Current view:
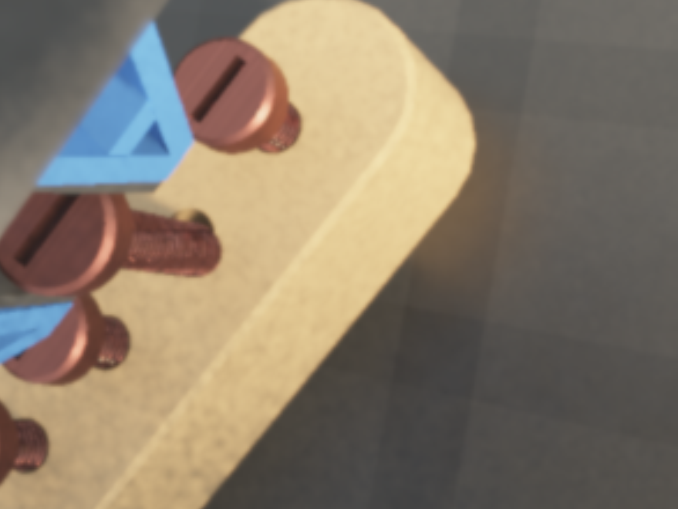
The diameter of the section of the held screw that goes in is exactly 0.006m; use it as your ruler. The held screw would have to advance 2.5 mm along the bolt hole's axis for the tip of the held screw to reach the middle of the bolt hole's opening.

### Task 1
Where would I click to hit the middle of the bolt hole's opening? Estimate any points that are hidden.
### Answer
[188, 235]
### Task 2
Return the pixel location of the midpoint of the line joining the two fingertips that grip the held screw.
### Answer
[83, 204]
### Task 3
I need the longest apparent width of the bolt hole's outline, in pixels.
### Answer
57
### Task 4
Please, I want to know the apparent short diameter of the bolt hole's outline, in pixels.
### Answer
53
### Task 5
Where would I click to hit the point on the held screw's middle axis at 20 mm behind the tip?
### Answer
[140, 241]
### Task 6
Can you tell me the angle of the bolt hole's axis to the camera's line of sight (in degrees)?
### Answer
24
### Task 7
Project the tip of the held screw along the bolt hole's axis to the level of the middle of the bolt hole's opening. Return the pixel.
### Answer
[206, 254]
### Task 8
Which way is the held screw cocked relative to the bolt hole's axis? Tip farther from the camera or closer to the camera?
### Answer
Farther
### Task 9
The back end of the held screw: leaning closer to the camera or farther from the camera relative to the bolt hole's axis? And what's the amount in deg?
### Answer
8° closer
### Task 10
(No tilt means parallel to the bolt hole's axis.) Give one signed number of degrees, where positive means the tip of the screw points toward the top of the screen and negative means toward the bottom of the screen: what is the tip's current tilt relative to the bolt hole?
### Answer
3
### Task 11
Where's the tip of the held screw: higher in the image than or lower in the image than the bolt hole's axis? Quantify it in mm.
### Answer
1.2 mm lower
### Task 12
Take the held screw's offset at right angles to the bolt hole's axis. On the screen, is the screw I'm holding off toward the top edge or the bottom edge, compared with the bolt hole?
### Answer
bottom
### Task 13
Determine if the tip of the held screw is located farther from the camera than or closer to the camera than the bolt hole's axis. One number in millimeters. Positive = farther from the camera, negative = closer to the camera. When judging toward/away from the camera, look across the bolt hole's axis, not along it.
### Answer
-2.8
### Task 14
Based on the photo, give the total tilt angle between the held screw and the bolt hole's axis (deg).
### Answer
8
